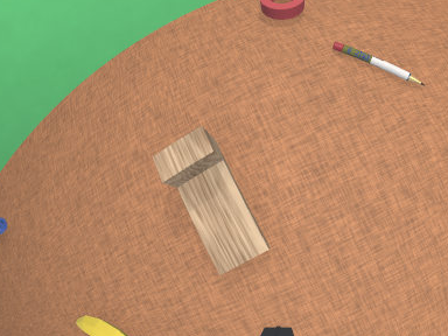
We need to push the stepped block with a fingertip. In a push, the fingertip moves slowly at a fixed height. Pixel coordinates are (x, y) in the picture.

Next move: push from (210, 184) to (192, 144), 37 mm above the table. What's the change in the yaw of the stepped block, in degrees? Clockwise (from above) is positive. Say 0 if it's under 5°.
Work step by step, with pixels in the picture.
In the picture, it goes mostly up.
The center of mass is at (207, 190). Projected to the push's height, it's at (198, 187).
The push's line passes right of the center of mass.
Pushing up, right of the center of mass, turns it counterclockwise.
Answer: -7
